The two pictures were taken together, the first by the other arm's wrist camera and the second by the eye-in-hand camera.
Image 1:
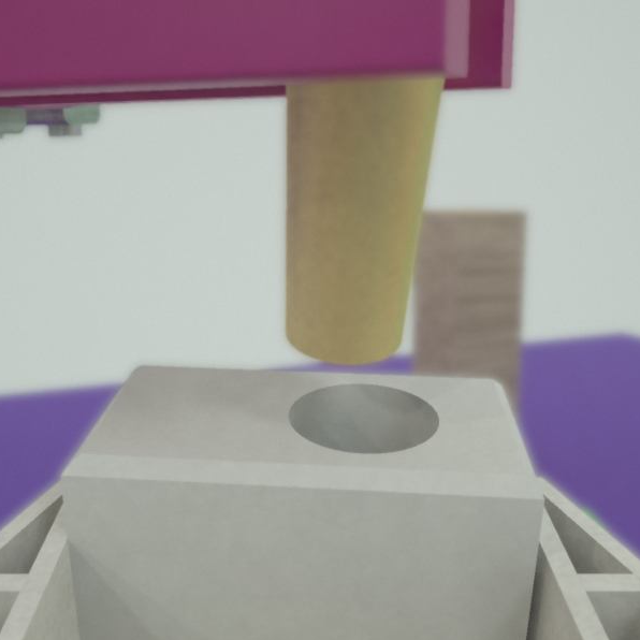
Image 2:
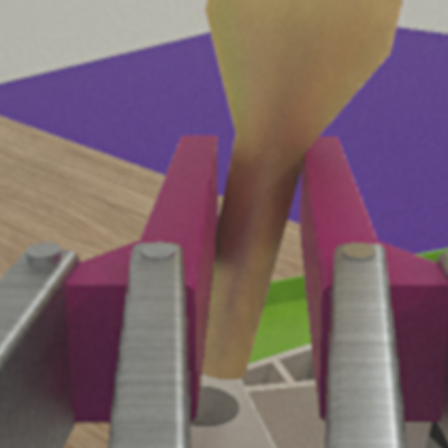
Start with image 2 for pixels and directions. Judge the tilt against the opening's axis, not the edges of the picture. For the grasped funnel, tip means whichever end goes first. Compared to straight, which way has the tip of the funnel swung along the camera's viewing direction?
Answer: Toward the camera
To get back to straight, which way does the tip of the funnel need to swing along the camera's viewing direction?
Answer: Away from the camera
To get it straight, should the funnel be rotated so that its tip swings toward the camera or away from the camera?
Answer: Away from the camera
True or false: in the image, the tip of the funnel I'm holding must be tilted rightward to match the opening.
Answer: True
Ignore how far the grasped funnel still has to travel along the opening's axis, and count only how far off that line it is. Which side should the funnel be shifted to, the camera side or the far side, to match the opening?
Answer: The far side, 1.6 mm.
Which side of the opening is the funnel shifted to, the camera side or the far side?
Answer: The camera side, 1.6 mm.
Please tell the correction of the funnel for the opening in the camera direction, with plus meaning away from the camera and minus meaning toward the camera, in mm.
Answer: +1.6 mm
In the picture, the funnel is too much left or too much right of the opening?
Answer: Too much right
